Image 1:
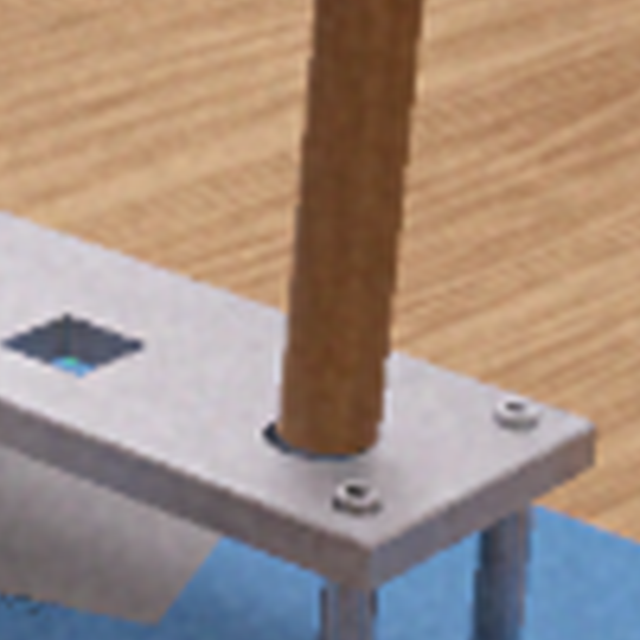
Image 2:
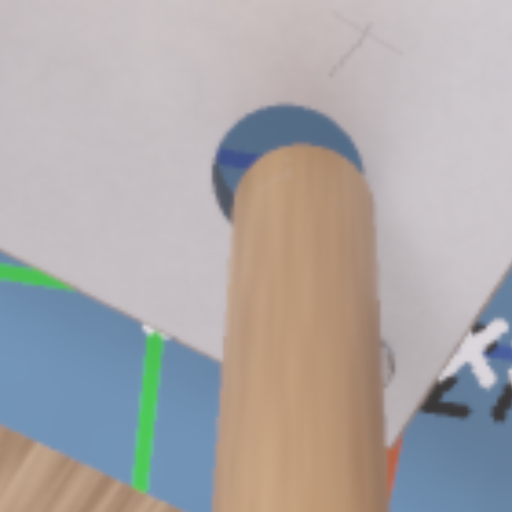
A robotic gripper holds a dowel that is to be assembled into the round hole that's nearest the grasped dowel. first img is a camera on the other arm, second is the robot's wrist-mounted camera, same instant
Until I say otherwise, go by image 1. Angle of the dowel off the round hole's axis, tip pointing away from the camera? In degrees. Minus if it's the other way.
0
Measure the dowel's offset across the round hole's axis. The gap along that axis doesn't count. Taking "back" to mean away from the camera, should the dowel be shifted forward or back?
back
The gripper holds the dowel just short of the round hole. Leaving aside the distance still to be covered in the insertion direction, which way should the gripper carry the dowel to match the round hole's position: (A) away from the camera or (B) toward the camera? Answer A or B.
A
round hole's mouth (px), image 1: x=318, y=437
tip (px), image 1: x=328, y=432
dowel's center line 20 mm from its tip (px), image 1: x=347, y=228
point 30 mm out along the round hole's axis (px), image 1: x=341, y=129
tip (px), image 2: x=304, y=214
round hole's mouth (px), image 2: x=288, y=179
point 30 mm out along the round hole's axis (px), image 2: x=273, y=408
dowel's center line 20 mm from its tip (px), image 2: x=302, y=362
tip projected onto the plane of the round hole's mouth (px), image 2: x=304, y=204
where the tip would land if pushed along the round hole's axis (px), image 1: x=327, y=446
